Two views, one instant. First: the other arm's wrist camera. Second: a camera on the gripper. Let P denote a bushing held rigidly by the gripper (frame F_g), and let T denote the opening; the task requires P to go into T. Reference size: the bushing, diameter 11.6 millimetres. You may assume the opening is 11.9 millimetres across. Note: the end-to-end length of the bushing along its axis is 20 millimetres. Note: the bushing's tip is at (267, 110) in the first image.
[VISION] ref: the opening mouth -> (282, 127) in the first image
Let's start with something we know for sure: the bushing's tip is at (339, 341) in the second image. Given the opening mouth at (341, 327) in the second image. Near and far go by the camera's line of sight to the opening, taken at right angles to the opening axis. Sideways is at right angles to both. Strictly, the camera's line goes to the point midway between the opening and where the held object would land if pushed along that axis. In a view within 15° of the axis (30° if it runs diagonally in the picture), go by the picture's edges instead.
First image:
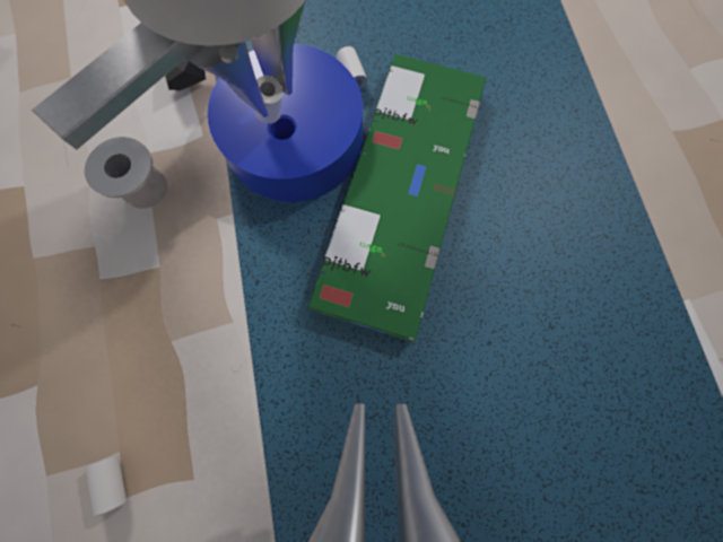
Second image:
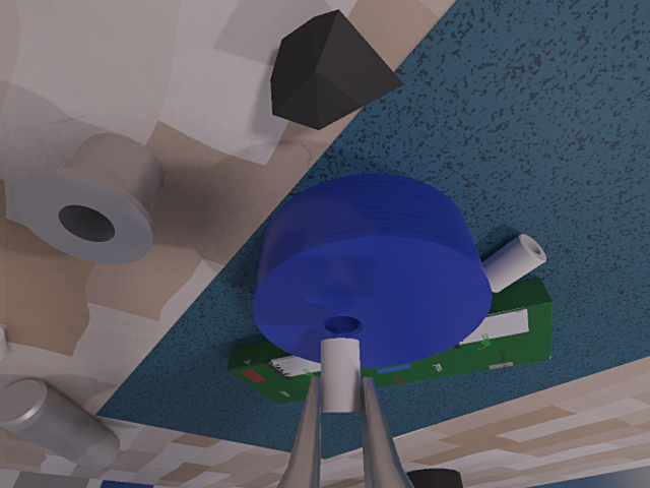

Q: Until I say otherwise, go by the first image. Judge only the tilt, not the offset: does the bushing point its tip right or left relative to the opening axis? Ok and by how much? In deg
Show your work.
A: Tip at (267, 110)
10 mm back along its center line: (267, 100)
If it were straight, that would be at (262, 95)
The difference has a component of 3.8 px right
At about 2.37 px/mm, that's 3.8 / 2.37 = 1.6 mm
Its tail end leans asin(1.6 / 10) = 9° that way, so its tip points left
Answer: left, 9°

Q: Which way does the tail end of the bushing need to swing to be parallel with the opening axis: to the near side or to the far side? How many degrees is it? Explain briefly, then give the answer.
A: Tip at (267, 110)
10 mm back along its center line: (267, 100)
If it were straight, that would be at (262, 95)
The difference has a component of 5.6 px to the near side
At about 2.03 px/mm, that's 5.6 / 2.03 = 2.8 mm
Its tail end leans asin(2.8 / 10) = 16° that way, so its tip points to the far side
Answer: far side, 16°

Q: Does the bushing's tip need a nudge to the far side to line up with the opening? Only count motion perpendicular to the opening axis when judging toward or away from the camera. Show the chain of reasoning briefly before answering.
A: The first image: tip at (267, 110), opening at (282, 127)
The second image: tip at (339, 341), opening at (341, 327)
Let g be the gap along the axis, d the offset away from the first image's camera, and s the offset to the right in the first image
s ≈ -3.6 mm
In the first image it looks 8.4 mm out along the axis: 0.59 g + 0.81 d + 0.01 s = 8.4
In the second image it looks 4.2 mm out along the axis: 0.86 g - 0.43 d + 0.26 s = 4.2
Solving: g = 8.2 mm, d = 4.4 mm
Answer: no
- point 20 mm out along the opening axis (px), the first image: (272, 98)
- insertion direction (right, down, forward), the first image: [0.00, 0.23, 0.97]
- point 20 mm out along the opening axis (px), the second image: (343, 387)
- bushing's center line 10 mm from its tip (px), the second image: (340, 376)
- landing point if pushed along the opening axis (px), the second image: (339, 318)
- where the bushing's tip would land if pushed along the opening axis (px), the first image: (271, 121)

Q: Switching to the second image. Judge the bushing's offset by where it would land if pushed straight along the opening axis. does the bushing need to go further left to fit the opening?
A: no
